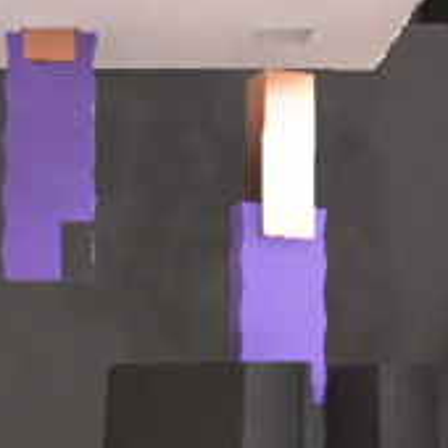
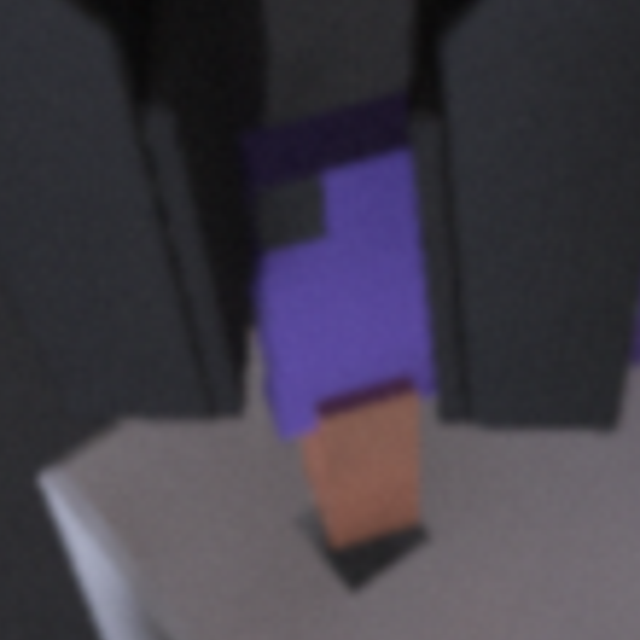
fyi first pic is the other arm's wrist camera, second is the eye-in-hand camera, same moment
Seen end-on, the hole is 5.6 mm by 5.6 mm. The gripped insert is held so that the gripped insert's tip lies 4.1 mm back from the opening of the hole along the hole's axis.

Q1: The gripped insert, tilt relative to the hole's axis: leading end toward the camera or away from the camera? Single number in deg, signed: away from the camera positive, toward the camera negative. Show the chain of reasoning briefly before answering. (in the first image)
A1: If it were straight, the gripped insert would be seen about 77° from end-on
It's seen about 74° from end-on
Its rear end leans 77 - 74 = 3° toward the camera, so its leading end points away from the camera
=> 3
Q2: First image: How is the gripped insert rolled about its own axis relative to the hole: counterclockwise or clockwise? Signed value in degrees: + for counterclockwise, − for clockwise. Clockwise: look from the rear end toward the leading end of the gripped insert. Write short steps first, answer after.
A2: Across its leading end, its midline runs from (256,74) to (302,80)
Matched to the hole, that would run from (254,76) to (304,78)
So it's rolled about 18° clockwise
=> -18
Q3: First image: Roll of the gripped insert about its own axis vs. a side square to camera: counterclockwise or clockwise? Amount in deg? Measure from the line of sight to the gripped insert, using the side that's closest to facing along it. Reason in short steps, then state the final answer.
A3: Across its leading end, its midline runs from (256,74) to (302,80)
Square to the camera, that would run from (254,77) to (304,77)
So it's rolled about 24° clockwise
=> 24° clockwise
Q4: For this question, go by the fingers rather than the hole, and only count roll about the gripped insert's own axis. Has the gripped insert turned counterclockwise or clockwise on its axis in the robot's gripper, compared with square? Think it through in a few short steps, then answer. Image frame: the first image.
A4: Across its leading end, its midline runs from (256,74) to (302,80)
Square in the fingers, that would run from (261,72) to (297,82)
So it's rolled about 21° counterclockwise
=> Counterclockwise
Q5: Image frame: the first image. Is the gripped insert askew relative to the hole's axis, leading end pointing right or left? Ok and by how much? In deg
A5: 1° right
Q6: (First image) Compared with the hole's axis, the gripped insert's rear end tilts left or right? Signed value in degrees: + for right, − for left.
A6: -1
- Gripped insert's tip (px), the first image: (279,77)
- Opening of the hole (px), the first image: (280,36)
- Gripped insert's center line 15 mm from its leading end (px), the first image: (278,229)
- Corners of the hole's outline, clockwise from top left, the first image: (254,28), (312,28), (306,44), (249,43)
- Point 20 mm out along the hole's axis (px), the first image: (282,240)
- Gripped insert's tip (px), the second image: (361,496)
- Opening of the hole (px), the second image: (363,528)
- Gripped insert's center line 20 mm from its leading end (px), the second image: (351,323)
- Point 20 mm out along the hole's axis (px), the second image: (334,354)
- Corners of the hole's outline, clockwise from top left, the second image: (292,520), (373,464), (434,537), (352,594)
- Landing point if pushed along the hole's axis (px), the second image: (367,529)
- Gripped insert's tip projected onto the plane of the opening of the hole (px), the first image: (279,36)
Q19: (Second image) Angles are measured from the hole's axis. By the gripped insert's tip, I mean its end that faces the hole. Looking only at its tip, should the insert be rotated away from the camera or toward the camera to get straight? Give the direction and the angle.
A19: Toward the camera, 2°
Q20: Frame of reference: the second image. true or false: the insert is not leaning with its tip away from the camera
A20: false
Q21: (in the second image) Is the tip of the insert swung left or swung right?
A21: It's swung left.
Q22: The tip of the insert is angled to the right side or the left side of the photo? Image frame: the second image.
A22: It is angled to the left side.
